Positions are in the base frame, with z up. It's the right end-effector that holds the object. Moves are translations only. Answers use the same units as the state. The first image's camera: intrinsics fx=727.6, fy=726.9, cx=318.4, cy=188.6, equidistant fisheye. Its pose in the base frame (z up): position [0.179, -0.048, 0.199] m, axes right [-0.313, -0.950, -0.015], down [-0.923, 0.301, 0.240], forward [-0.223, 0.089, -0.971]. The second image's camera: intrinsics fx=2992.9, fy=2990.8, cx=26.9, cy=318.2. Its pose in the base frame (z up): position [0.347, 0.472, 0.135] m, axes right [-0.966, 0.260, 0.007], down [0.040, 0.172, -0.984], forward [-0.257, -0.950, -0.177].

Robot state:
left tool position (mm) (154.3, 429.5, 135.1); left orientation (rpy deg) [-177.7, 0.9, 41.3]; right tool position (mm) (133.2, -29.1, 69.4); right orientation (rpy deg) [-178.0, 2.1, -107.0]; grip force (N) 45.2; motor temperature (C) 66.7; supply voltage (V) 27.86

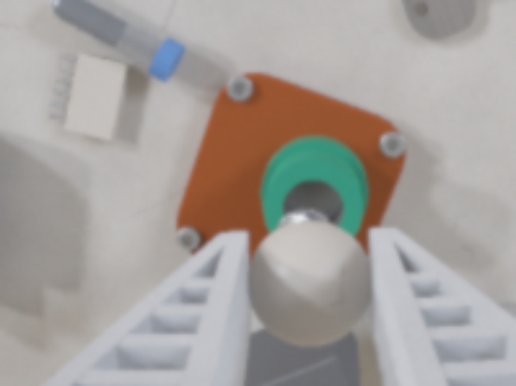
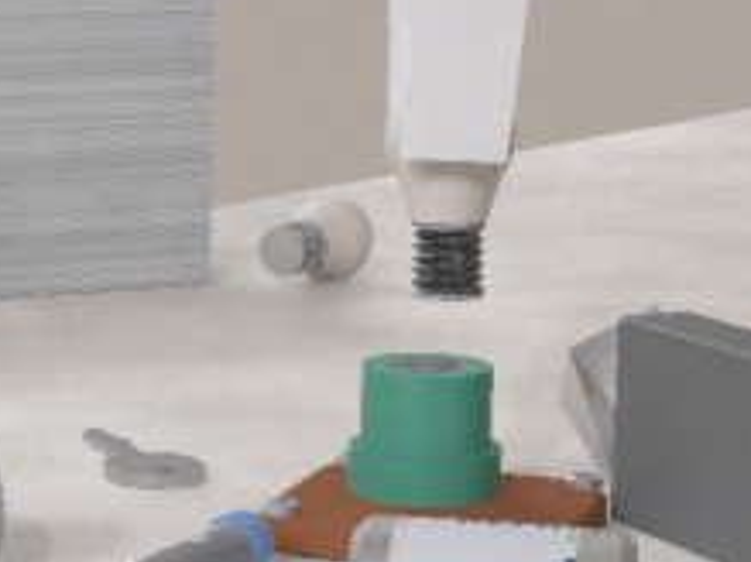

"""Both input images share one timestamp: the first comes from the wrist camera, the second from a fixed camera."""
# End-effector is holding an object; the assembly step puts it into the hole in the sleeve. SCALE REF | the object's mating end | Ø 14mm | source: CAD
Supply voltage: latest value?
27.86 V
